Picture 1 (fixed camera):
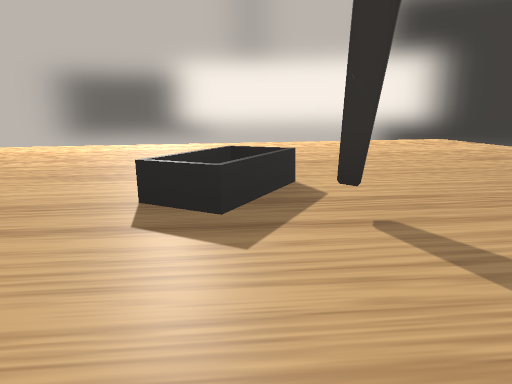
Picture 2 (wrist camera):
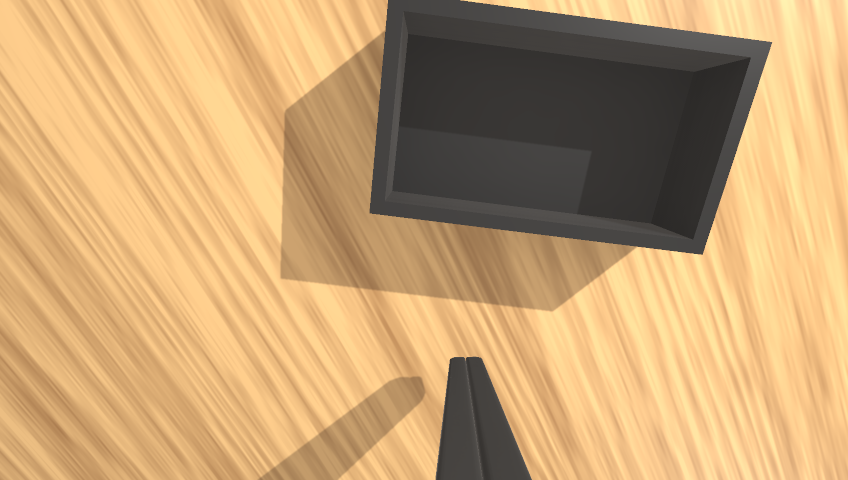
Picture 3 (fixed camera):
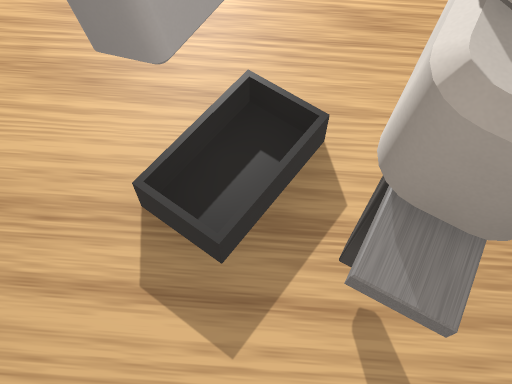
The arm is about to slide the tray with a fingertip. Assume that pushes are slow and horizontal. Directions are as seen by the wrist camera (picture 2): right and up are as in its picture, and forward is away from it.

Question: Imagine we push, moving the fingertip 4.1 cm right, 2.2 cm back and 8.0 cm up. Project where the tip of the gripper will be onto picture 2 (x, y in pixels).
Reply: [614, 118]

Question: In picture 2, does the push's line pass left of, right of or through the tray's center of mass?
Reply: Right of it

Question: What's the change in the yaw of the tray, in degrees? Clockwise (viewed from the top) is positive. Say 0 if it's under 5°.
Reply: -34
